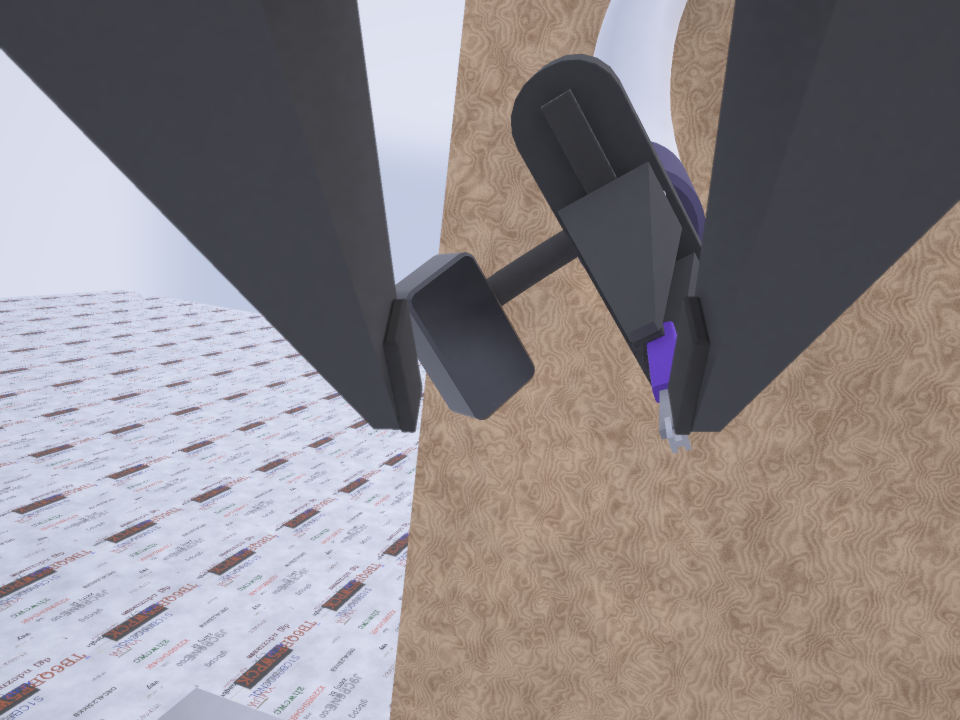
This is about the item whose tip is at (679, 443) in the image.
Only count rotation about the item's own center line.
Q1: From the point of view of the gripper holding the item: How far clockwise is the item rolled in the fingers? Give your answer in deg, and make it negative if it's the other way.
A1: -10
